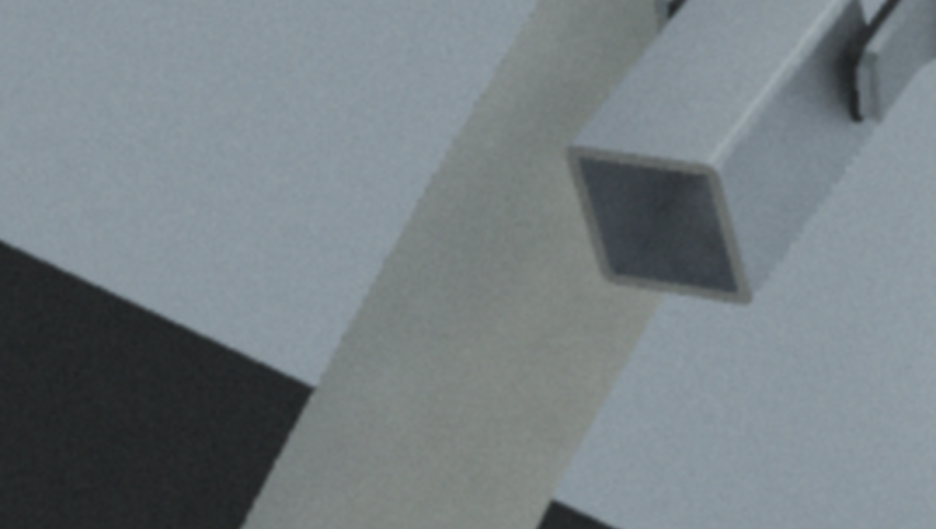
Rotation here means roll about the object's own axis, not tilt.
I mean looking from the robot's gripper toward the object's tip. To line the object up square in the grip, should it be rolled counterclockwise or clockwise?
counterclockwise
